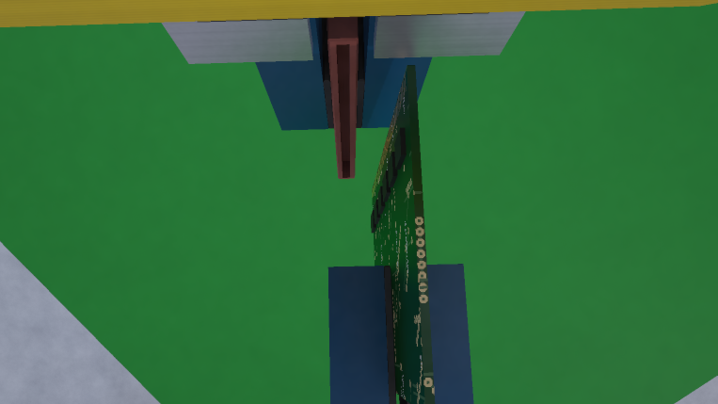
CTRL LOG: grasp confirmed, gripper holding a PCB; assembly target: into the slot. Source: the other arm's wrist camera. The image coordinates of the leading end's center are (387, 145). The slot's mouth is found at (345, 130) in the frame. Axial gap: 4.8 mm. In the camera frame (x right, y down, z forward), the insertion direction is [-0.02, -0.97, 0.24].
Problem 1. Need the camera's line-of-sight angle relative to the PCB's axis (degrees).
71
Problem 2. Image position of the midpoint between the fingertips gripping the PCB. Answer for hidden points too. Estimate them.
(392, 271)
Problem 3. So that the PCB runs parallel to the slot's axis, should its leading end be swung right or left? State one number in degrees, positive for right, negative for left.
0
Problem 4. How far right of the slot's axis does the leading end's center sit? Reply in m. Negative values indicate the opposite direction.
0.0109
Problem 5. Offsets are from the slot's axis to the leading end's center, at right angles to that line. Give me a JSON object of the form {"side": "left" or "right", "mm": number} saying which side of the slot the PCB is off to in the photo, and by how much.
{"side": "right", "mm": 10.9}
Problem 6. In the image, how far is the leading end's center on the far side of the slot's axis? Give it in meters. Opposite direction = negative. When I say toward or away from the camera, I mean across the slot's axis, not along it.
-0.0007
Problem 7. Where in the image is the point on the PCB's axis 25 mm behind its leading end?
(391, 239)
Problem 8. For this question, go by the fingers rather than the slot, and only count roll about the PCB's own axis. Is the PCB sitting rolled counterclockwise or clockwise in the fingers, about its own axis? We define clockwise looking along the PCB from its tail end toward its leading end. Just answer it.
Clockwise
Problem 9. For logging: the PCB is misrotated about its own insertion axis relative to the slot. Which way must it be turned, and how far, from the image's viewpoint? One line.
counterclockwise 2 degrees
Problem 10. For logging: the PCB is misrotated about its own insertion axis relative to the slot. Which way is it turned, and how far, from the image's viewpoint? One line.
clockwise 2 degrees
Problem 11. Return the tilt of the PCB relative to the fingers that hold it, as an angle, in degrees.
0
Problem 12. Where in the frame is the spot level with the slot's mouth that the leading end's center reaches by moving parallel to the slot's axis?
(386, 127)
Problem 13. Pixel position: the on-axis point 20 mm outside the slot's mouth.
(347, 203)
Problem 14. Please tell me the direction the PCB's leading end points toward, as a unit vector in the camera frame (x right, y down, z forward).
[-0.02, -0.97, 0.24]
